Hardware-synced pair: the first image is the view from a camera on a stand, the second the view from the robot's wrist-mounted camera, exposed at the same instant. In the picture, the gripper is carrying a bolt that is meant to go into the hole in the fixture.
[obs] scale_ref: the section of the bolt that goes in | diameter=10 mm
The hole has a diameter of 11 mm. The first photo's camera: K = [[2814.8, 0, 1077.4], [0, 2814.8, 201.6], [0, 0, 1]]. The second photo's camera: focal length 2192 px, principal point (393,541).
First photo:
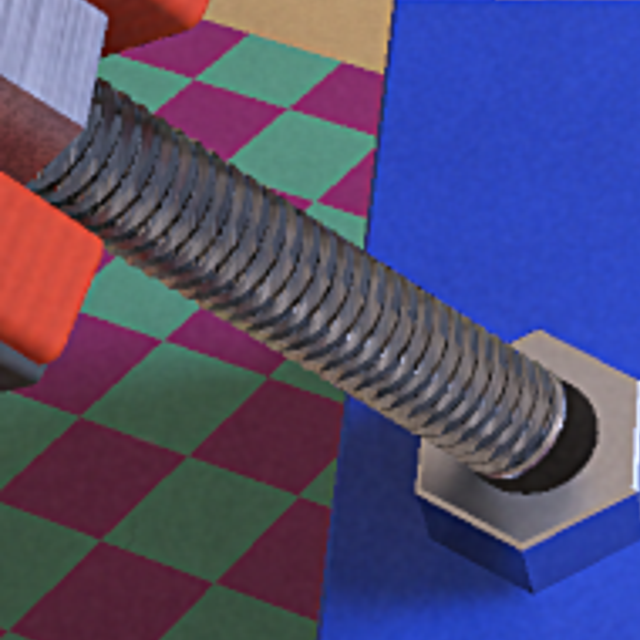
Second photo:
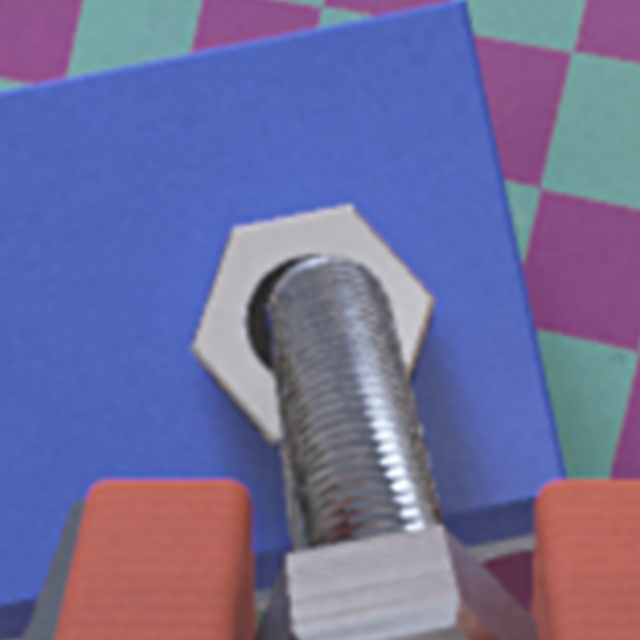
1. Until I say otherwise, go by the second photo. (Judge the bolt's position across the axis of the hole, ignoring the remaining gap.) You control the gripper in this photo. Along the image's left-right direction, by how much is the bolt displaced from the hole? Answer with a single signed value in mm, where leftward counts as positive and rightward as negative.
-1.5 mm
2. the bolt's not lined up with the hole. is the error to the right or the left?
to the right
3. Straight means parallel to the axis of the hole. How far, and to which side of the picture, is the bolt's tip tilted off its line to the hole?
5° to the left
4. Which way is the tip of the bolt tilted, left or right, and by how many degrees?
Left, 5 degrees
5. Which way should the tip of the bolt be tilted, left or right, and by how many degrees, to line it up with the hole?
Right, 5 degrees
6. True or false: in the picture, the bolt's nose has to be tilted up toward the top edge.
False
